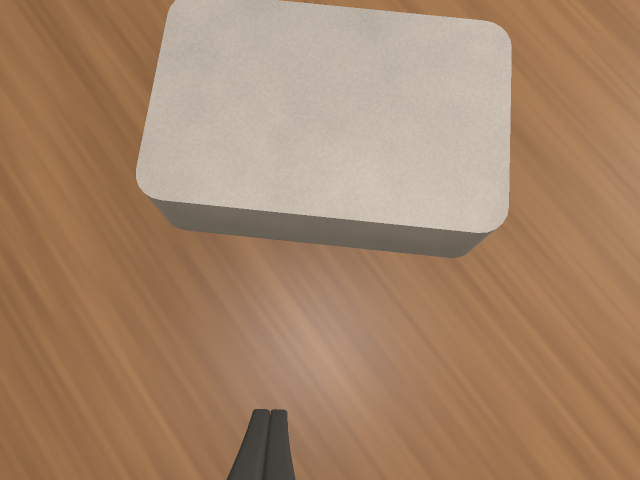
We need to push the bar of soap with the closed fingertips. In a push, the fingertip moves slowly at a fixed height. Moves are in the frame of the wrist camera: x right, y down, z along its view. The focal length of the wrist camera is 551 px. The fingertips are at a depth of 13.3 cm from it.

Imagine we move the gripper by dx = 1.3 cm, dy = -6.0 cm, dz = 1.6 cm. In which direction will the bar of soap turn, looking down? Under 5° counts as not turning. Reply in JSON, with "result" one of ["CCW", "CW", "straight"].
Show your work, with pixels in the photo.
The push goes from (270, 416) to (322, 176).
In the photo, it goes mostly up.
The center of mass is at (329, 129).
The push's line passes through the center of mass.
Pushing up, through the center of mass, slides it with almost no turn.
Answer: {"result": "straight"}
